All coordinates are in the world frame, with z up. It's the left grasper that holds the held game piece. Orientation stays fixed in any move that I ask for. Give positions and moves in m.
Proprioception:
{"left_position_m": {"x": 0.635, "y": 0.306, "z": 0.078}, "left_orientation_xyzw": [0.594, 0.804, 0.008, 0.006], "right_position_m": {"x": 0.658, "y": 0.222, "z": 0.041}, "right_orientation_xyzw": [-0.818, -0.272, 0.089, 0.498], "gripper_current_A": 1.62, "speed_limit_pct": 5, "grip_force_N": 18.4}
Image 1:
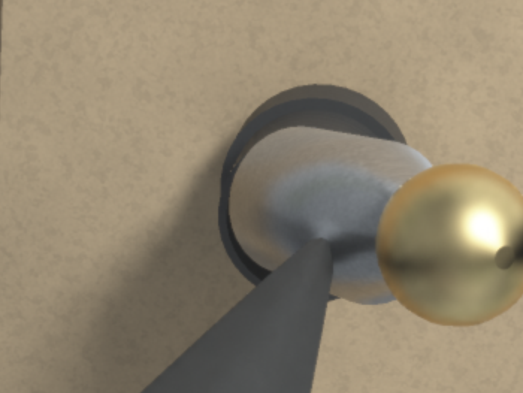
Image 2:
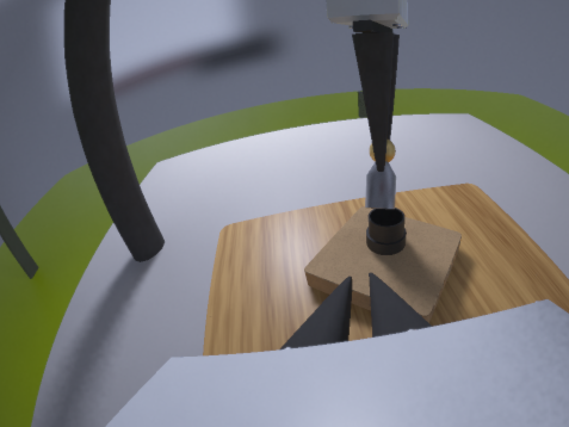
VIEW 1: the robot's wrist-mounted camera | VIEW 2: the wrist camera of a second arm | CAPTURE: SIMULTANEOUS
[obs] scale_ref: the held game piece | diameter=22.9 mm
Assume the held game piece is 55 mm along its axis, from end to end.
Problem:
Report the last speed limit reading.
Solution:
5%
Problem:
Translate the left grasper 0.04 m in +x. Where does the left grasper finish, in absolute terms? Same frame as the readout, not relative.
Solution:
{"x": 0.675, "y": 0.306, "z": 0.078}
